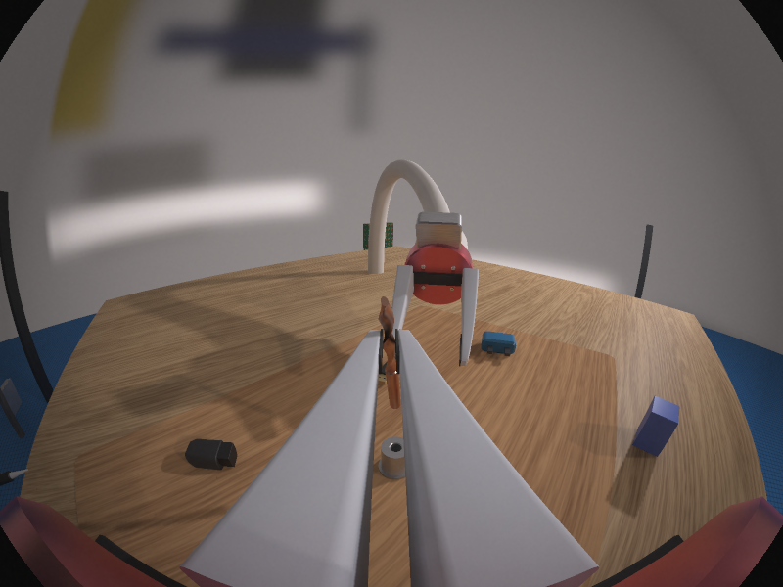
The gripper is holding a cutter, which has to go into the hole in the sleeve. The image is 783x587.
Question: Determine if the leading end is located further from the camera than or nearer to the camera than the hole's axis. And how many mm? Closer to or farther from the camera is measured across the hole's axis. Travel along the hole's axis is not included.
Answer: 5.0 mm further

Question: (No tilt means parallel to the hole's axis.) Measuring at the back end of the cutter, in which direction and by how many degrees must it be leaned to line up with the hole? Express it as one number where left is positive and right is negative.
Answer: -4°

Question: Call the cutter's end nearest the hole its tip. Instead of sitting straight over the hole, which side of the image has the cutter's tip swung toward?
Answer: Right

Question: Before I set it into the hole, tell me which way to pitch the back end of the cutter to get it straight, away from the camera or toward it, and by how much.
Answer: Away from the camera by 18°

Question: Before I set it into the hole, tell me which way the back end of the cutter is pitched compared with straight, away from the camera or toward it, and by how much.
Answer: Toward the camera by 18°

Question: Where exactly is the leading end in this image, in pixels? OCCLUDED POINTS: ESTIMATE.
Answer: (395, 404)

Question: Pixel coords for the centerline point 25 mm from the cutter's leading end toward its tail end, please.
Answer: (392, 381)

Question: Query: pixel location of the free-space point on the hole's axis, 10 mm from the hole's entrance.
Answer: (396, 437)

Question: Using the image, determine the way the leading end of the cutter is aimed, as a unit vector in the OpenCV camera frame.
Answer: [0.06, 0.81, 0.58]

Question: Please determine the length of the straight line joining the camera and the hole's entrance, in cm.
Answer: 20.1 cm

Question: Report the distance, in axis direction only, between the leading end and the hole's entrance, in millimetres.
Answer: 34.9

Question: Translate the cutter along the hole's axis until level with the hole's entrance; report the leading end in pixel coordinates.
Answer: (394, 441)
